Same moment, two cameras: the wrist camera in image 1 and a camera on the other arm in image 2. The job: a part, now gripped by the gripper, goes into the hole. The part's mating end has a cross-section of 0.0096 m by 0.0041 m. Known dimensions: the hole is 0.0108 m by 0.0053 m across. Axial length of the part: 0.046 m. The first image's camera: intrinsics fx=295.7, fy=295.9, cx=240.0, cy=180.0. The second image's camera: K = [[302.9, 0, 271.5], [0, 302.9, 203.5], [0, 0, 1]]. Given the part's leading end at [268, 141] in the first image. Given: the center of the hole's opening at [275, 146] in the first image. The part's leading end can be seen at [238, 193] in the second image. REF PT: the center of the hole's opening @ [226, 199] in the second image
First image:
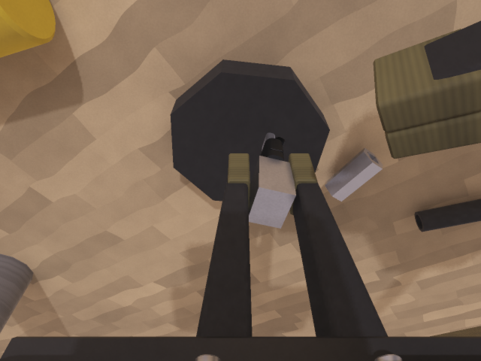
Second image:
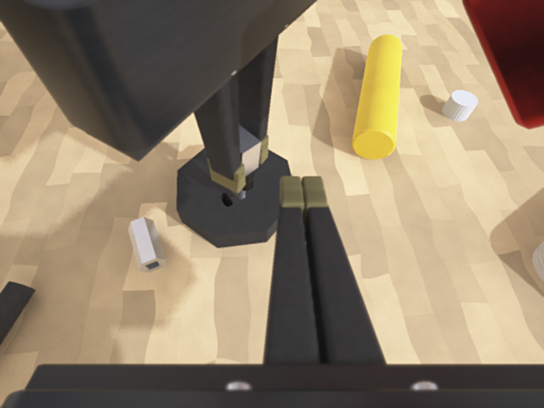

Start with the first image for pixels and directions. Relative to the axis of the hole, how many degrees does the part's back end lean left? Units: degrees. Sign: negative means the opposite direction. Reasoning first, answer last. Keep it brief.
Tip at [268, 141]
30 mm back along its center line: [269, 180]
If it were straight, that would be at [273, 184]
The difference has a component of 3.1 px left
At about 2.61 px/mm, that's 3.1 / 2.61 = 1.2 mm
Its back end leans asin(1.2 / 30) = 2° that way, so its tip points right
Answer: +2
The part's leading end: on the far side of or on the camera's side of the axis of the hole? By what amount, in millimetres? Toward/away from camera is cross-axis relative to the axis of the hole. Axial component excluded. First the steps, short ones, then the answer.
The first image: tip at [268, 141], hole at [275, 146]
The second image: tip at [238, 193], hole at [226, 199]
Let g be the gap along the axis, d the offset away from the first image's camera, and s the offset to the right in the first image
s ≈ -3.2 mm
In the first image it looks -2.7 mm out along the axis: 0.57 g + 0.82 d + 0.02 s = -2.7
In the second image it looks 7.8 mm across the axis (right is positive): -0.84 d - 0.54 s = 7.8
Solving: g = 5.8 mm, d = -7.2 mm
Answer: 7.2 mm to the camera's side
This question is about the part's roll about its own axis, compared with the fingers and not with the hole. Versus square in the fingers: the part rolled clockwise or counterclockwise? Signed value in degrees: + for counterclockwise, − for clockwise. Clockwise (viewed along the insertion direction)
-13
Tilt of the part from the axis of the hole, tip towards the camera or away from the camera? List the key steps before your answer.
If it were straight, the part would be seen about 34° from end-on
It's seen about 30° from end-on
Its back end leans 34 - 30 = 4° towards the camera, so its tip points away from the camera
Answer: away
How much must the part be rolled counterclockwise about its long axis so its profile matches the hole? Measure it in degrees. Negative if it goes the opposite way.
-15
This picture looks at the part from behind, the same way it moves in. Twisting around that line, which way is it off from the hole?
Counterclockwise.
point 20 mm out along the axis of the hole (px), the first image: [279, 171]
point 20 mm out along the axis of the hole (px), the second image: [222, 179]
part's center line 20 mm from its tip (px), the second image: [239, 172]
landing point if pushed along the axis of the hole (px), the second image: [238, 199]
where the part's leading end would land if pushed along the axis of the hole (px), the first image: [267, 134]
